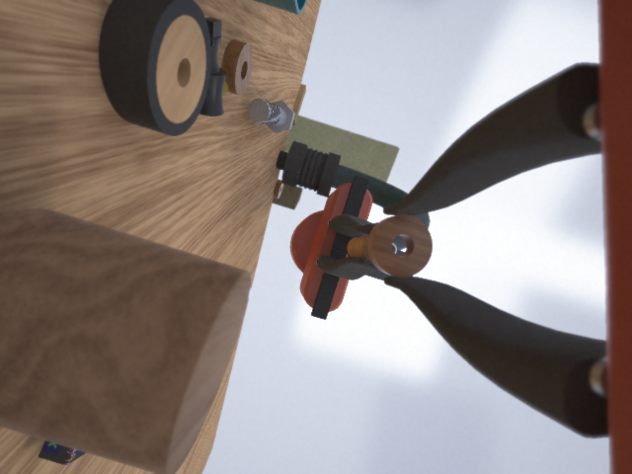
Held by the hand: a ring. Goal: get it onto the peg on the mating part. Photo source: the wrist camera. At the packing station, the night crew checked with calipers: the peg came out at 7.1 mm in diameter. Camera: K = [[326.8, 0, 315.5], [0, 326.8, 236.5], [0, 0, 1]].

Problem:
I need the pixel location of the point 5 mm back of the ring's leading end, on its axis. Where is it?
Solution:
[400, 245]
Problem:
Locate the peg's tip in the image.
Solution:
[390, 249]
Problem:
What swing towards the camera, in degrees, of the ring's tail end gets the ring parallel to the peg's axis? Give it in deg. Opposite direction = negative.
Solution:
0.0
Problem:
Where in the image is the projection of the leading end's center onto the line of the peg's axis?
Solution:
[395, 249]
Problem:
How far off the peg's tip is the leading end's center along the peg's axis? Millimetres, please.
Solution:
6.4 mm
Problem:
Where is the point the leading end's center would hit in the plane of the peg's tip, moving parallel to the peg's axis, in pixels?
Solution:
[391, 245]
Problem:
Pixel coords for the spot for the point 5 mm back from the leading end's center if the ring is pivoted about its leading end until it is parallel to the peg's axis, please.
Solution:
[400, 245]
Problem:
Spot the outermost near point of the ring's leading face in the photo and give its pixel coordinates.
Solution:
[367, 245]
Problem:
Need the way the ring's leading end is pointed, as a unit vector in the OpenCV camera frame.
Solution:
[-0.13, 0.02, 0.99]
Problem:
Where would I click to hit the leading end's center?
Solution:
[396, 245]
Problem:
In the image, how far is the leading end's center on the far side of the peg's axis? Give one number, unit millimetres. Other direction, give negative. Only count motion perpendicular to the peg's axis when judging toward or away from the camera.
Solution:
0.2
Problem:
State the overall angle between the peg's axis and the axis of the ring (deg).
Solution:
0.0°
